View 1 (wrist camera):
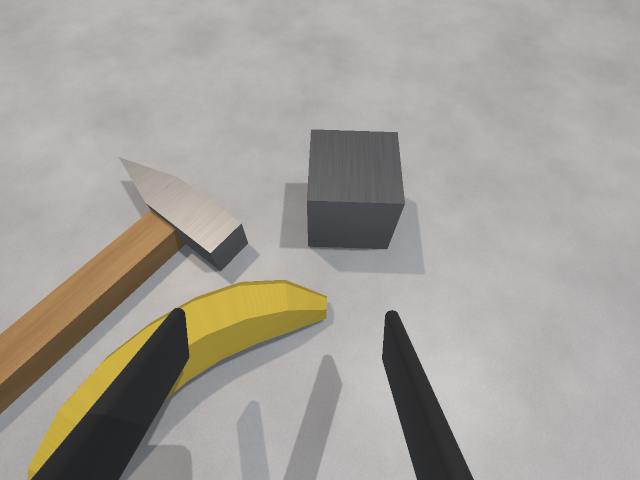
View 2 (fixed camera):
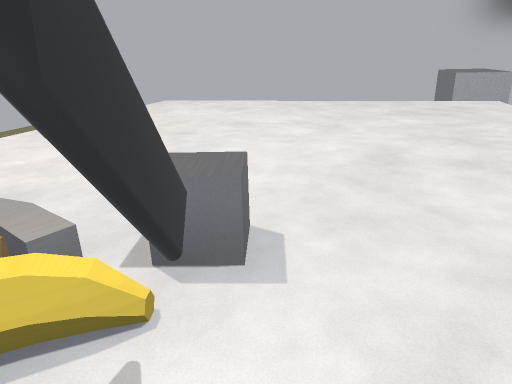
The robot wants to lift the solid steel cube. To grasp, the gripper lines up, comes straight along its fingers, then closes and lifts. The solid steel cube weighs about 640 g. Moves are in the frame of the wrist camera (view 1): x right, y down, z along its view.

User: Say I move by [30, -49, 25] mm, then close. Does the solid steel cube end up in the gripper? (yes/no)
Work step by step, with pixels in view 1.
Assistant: Open fingertips: [282, 198] and [443, 201]
Their height above the table: 52 mm
Way in: clear.
Between the pads: nothing. They close 9 mm short of it.
Answer: no
